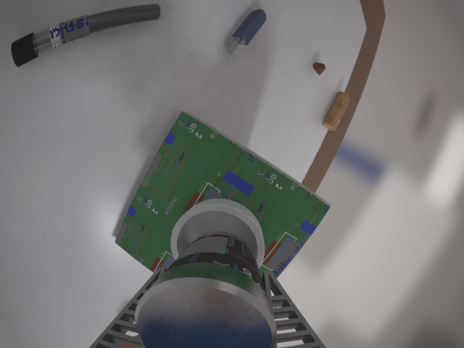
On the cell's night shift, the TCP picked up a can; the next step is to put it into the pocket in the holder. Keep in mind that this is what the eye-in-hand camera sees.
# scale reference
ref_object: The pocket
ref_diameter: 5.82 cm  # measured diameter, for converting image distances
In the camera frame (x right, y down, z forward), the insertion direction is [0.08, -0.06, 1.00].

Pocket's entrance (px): [216, 250]
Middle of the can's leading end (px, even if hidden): [219, 265]
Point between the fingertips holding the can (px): [214, 275]
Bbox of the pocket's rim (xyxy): [176, 210, 257, 283]
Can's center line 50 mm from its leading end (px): [211, 301]
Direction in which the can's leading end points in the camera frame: [0.02, 0.10, 1.00]
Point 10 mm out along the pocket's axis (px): [213, 256]
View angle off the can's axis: 21°
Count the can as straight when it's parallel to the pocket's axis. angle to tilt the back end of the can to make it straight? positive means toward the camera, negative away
-10°
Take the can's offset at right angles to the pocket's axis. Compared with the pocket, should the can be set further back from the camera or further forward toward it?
Further forward
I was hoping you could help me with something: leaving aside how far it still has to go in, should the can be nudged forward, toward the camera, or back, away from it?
forward
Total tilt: 10°
